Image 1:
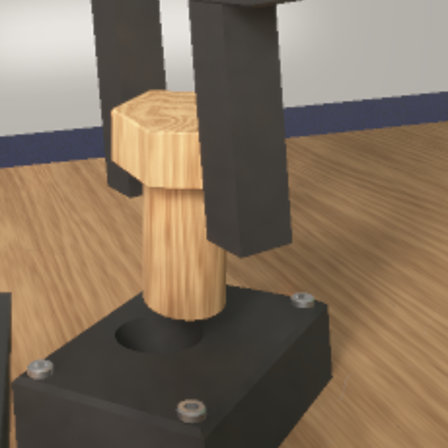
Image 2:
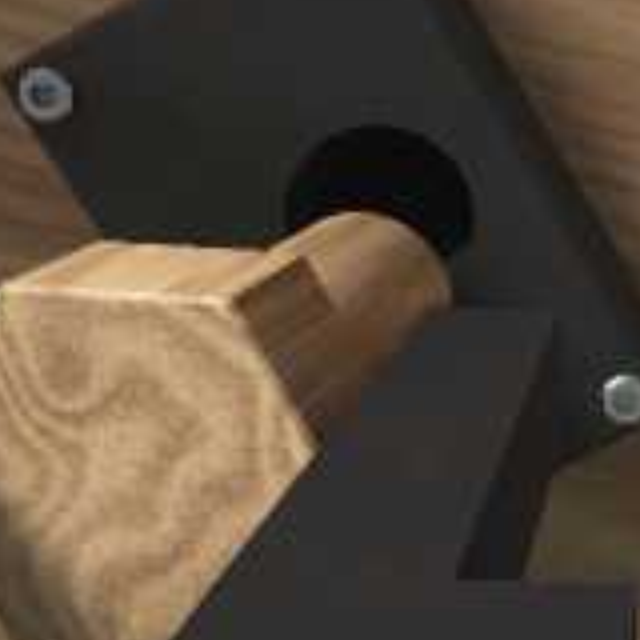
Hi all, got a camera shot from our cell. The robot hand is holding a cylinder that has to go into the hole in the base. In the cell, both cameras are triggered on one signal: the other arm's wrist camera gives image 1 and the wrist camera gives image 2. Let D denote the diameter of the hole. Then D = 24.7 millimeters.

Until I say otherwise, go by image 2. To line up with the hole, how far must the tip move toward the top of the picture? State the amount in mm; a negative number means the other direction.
8.6
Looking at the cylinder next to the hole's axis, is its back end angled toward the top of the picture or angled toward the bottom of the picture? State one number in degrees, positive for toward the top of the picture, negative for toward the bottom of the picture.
1
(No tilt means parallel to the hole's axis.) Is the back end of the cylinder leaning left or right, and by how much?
Left, 10°
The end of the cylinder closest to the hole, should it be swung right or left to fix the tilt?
It should be swung left.
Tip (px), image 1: (184, 297)
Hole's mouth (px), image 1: (158, 333)
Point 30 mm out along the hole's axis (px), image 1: (151, 228)
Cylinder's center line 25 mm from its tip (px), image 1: (185, 215)
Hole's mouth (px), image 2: (379, 217)
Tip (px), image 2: (363, 302)
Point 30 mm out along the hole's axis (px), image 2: (327, 286)
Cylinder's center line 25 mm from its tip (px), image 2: (277, 369)
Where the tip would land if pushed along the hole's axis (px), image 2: (377, 281)
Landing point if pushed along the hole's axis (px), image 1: (186, 327)
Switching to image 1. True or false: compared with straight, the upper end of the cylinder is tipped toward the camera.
True
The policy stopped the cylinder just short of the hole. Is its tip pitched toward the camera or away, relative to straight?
Its tip is pitched away from the camera.
